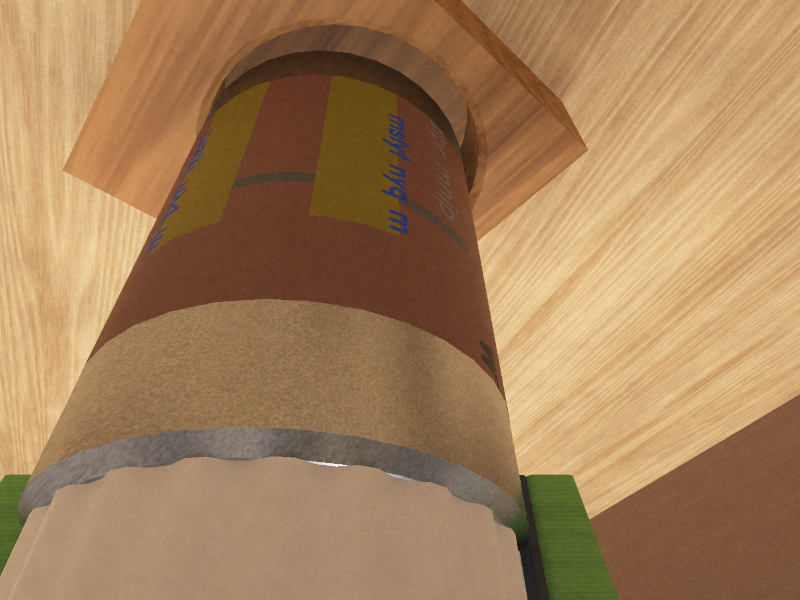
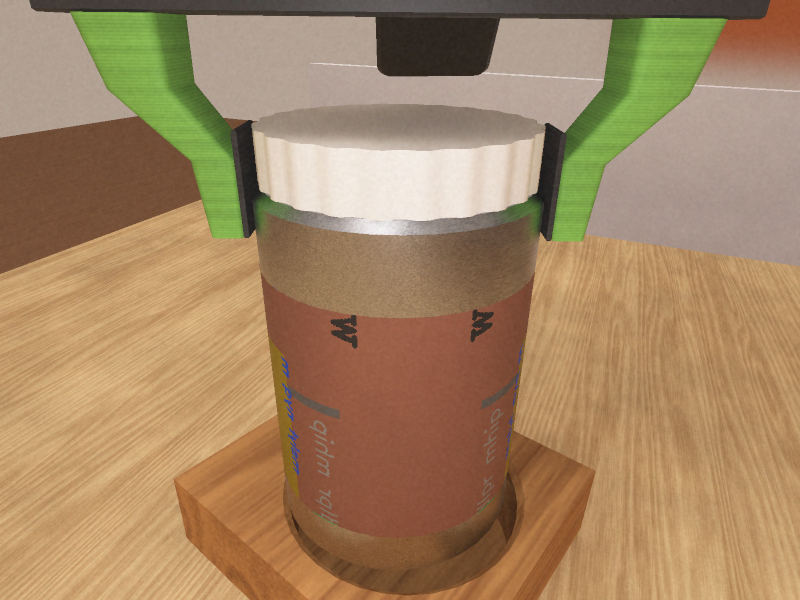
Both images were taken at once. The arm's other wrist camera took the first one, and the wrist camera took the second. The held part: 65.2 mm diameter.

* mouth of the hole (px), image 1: (344, 171)
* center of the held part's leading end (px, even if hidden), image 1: (334, 179)
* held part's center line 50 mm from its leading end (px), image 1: (315, 328)
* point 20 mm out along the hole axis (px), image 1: (341, 218)
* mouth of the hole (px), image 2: (404, 482)
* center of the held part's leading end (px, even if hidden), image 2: (395, 477)
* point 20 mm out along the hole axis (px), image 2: (406, 432)
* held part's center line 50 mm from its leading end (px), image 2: (397, 337)
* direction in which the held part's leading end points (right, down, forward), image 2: [-0.01, 0.89, 0.46]
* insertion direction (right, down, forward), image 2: [-0.03, 0.89, 0.45]
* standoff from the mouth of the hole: 3 mm
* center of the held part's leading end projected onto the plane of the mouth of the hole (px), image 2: (395, 484)
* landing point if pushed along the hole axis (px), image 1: (334, 173)
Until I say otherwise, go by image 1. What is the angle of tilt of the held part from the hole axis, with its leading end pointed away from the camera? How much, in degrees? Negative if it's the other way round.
0
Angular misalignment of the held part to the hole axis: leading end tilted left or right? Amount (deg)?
right, 1°
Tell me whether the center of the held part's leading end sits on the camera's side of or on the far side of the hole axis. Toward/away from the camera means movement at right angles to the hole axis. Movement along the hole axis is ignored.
far side
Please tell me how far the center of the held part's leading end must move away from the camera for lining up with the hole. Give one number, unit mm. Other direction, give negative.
-1
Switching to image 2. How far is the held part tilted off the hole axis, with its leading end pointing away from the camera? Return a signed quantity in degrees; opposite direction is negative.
0
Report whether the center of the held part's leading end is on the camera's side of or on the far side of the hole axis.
camera's side
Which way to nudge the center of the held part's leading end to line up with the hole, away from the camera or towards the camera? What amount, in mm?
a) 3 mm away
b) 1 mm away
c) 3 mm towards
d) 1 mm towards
b
